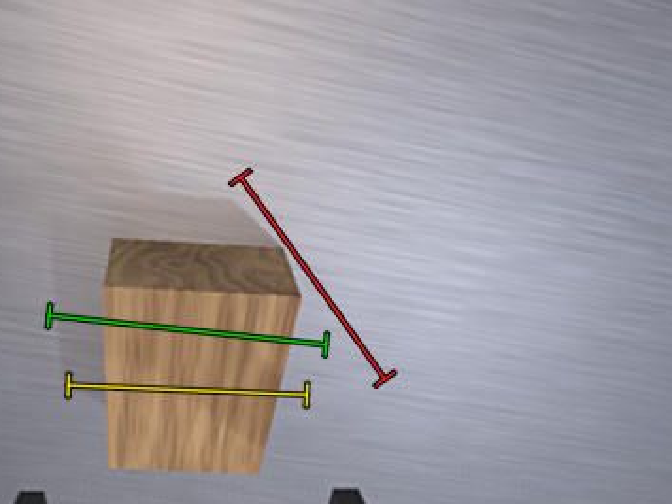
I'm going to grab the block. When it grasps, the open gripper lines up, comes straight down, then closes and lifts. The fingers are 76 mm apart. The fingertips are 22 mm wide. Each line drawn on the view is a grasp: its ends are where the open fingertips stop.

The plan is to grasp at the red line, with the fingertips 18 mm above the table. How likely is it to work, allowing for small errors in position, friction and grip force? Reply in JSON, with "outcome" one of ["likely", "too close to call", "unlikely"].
{"outcome": "unlikely"}
